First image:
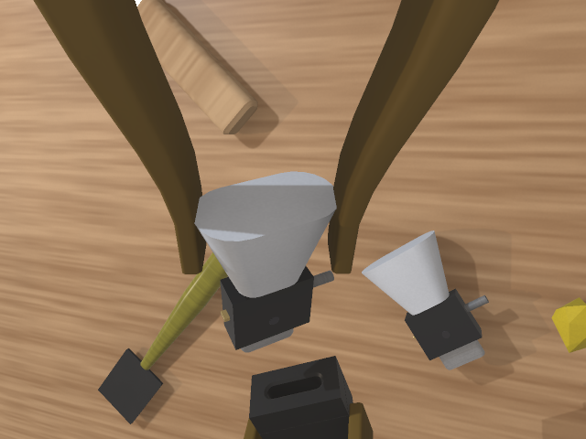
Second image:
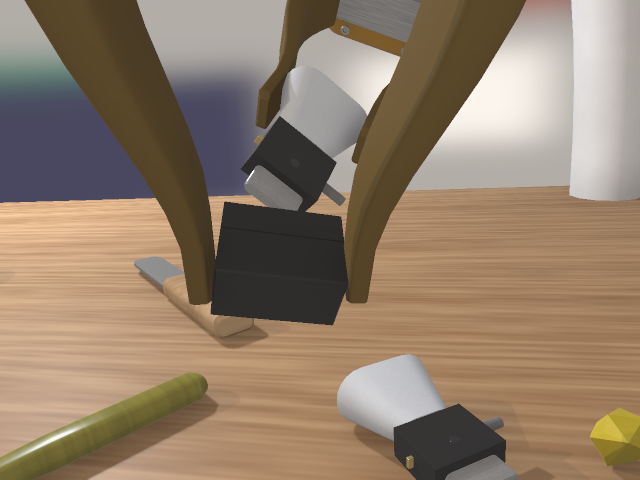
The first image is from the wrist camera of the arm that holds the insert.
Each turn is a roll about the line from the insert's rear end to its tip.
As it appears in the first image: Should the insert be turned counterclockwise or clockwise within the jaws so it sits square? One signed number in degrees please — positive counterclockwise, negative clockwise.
-24
